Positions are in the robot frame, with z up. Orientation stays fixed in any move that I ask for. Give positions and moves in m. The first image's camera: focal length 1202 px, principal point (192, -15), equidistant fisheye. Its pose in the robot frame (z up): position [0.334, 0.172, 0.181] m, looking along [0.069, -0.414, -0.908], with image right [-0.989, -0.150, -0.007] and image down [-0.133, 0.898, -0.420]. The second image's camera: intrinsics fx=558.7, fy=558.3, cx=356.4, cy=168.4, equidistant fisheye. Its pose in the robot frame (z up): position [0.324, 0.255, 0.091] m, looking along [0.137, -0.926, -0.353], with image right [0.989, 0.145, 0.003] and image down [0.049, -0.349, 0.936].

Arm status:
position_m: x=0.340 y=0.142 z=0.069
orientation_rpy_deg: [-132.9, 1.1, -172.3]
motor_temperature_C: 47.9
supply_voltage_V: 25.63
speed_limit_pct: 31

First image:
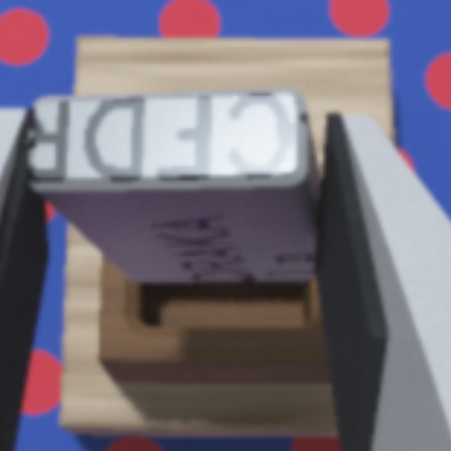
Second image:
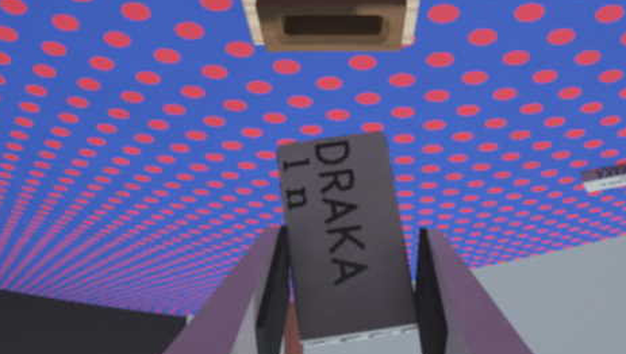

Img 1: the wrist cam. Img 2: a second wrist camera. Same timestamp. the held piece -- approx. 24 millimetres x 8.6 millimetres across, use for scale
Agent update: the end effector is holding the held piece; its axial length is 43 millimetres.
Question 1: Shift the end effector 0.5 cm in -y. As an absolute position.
x=0.340 y=0.137 z=0.069
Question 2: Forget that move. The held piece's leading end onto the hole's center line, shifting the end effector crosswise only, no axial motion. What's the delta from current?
x=0.000 y=0.000 z=0.000
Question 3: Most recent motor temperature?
47.9 C
